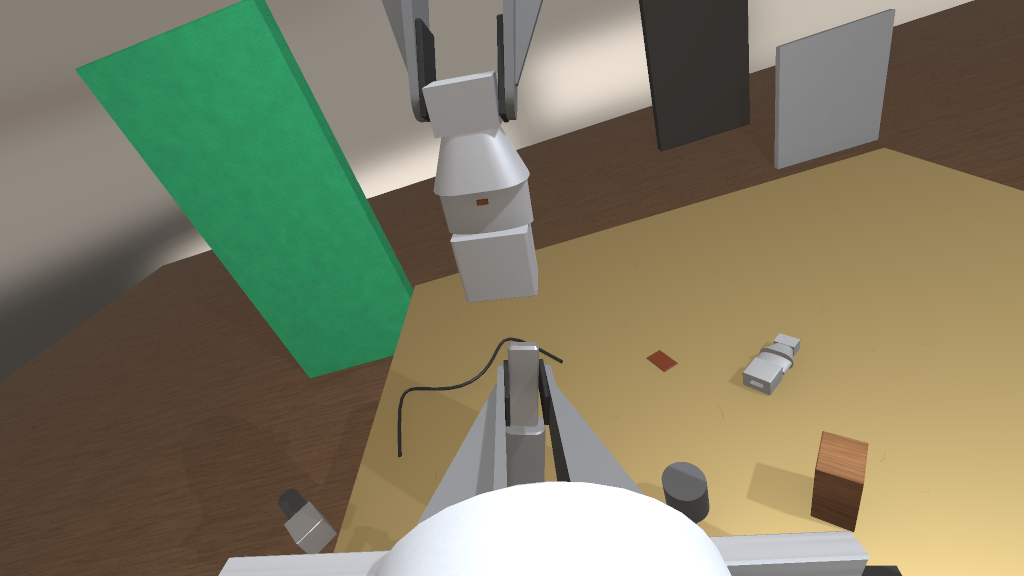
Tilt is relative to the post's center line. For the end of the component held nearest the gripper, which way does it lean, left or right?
left
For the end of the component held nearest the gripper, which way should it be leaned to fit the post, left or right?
right
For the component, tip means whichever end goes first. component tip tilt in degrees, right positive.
8.4
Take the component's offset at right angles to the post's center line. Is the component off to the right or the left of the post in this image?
The left
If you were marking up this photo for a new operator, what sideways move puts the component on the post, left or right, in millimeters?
Right, 6.0 mm
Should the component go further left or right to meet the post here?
right
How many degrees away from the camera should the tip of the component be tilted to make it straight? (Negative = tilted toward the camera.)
-3.1°
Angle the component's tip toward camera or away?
toward
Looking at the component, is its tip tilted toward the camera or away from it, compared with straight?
away
